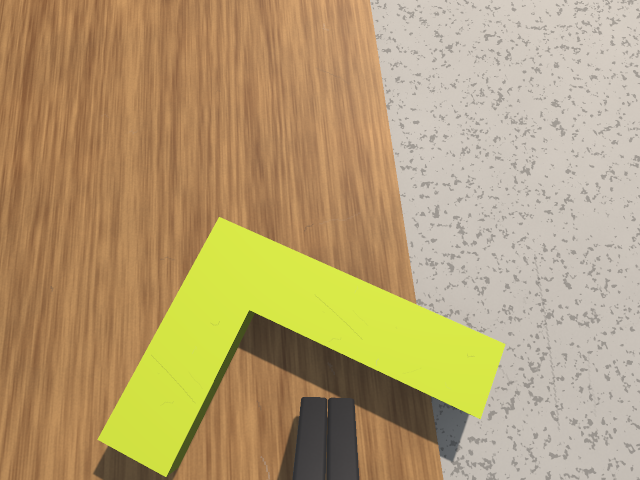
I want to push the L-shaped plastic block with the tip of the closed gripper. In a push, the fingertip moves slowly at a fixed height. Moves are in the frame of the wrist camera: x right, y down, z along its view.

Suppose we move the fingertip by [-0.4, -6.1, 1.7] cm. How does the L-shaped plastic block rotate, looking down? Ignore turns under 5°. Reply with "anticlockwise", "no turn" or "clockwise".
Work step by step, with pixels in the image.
The push goes from [327, 406] to [315, 233].
In the image, it goes mostly up.
The center of mass is at [286, 332].
The push's line passes right of the center of mass.
Pushing up, right of the center of mass, turns it counterclockwise.
Answer: anticlockwise
